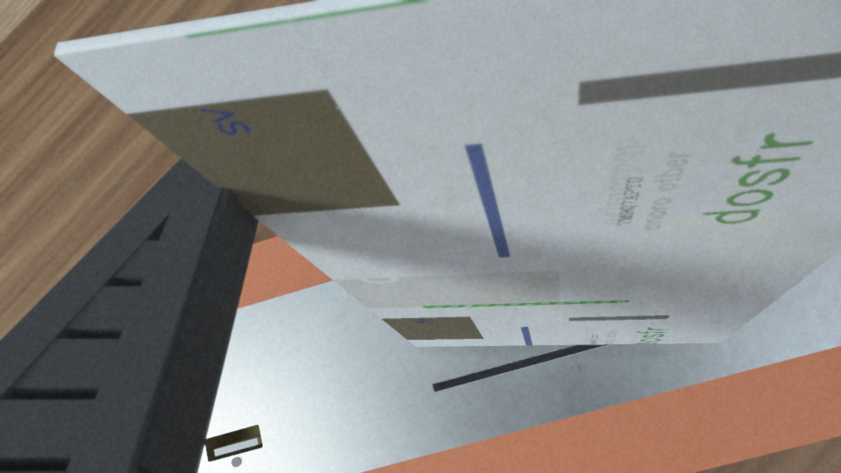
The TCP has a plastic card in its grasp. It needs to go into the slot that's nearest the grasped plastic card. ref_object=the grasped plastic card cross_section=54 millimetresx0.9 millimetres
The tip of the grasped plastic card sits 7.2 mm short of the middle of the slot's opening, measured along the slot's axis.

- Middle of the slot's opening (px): (567, 351)
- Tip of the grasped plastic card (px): (559, 342)
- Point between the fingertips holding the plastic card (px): (551, 189)
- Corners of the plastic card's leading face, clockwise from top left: (423, 342), (710, 338), (711, 343), (423, 346)
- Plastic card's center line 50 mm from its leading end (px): (556, 247)
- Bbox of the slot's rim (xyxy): [436, 310, 704, 390]
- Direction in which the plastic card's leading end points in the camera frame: [0.23, 0.37, 0.90]
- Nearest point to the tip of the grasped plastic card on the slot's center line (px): (571, 351)
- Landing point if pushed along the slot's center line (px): (555, 343)
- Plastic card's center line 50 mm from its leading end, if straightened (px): (607, 338)

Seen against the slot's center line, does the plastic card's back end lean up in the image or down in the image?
Up

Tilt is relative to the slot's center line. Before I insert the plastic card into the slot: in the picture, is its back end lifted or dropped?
Lifted

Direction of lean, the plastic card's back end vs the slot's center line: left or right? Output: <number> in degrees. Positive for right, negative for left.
-5

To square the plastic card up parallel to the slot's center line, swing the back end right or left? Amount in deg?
Right, 5 deg

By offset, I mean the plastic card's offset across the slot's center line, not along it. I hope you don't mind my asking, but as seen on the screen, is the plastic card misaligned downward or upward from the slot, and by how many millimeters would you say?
Upward, 1.6 mm

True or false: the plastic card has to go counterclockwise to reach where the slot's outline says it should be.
True.

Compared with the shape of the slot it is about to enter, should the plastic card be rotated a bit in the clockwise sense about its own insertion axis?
No
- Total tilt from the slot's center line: 12 deg
